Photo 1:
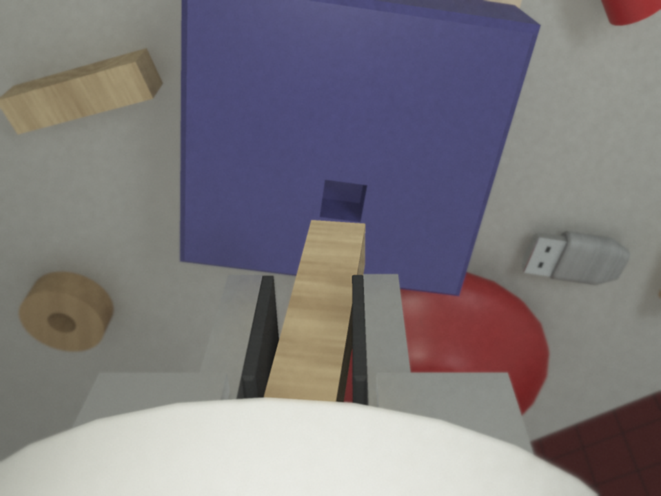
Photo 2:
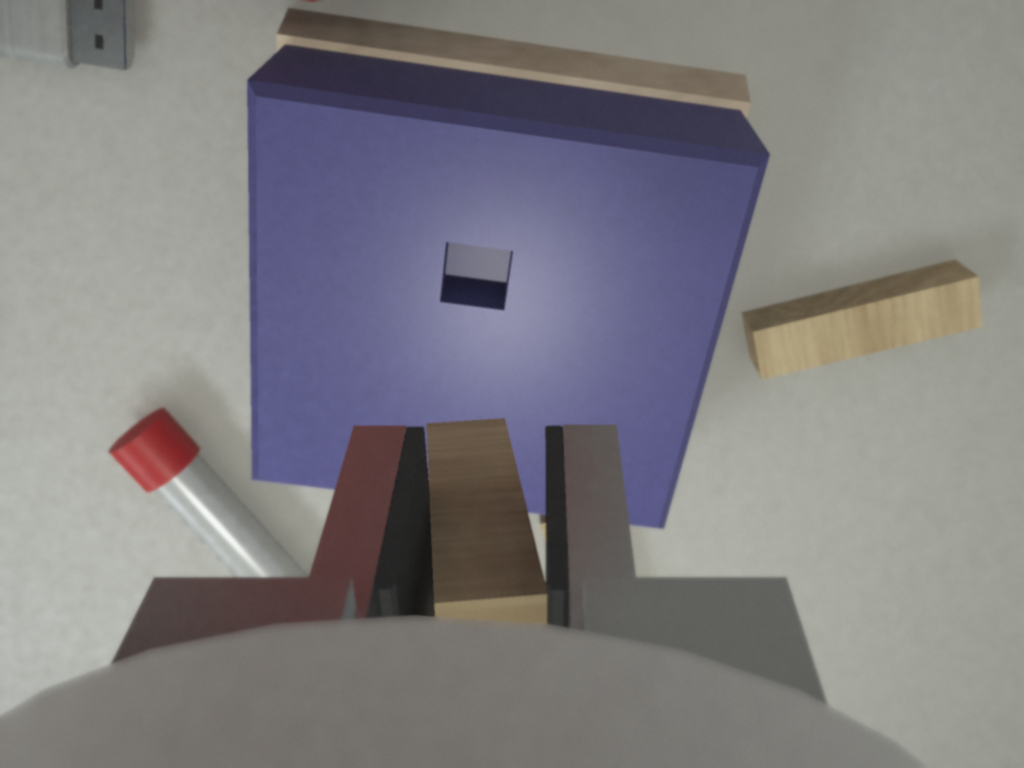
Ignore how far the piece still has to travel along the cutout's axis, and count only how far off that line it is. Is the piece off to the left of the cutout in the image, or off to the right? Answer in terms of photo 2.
It's off to the right.
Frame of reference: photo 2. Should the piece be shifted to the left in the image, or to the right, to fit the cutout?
It should be shifted to the left.
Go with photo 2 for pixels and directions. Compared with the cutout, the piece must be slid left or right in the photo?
Left
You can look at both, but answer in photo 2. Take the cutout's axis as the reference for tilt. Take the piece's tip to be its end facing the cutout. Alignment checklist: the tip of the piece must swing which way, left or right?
right
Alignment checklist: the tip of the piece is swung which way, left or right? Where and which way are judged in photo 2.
left
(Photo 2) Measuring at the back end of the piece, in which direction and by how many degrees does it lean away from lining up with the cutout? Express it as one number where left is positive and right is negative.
-6°
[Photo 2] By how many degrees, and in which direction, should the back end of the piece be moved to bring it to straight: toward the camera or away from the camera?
12°, away from the camera
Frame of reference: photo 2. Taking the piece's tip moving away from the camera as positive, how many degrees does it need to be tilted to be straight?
-12°
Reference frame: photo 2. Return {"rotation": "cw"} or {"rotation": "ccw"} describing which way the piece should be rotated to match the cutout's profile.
{"rotation": "cw"}
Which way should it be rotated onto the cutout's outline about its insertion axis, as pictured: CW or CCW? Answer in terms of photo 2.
CW
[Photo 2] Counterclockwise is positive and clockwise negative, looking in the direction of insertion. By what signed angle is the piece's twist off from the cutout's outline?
+9°
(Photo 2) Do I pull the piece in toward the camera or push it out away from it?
Pull it in toward the camera, 9.0 mm.
